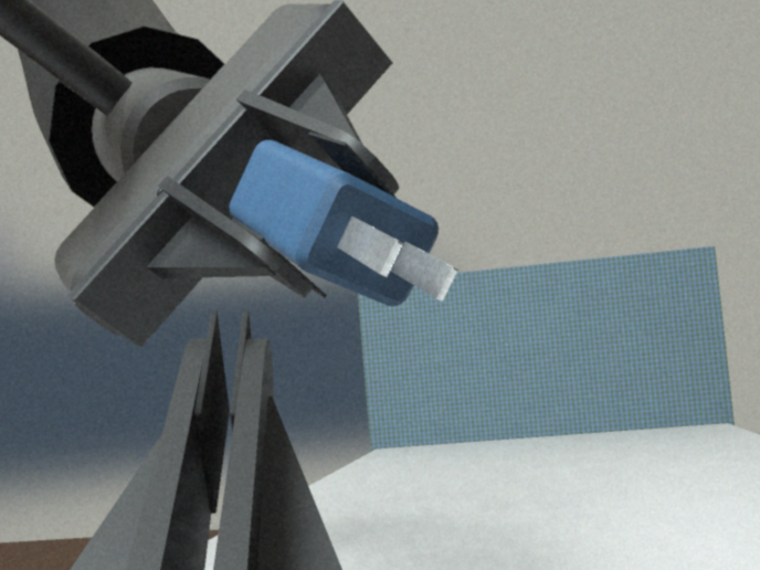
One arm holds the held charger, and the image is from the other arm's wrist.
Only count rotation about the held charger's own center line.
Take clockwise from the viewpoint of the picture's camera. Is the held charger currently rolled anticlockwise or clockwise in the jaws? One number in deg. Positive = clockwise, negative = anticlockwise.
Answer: -18
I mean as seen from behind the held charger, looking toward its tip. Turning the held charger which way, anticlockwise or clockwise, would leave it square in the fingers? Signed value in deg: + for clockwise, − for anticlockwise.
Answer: -18
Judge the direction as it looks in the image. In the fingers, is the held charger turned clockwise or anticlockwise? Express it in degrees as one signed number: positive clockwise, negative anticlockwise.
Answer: -18
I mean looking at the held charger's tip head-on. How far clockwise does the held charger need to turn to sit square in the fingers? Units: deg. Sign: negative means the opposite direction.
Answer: 18
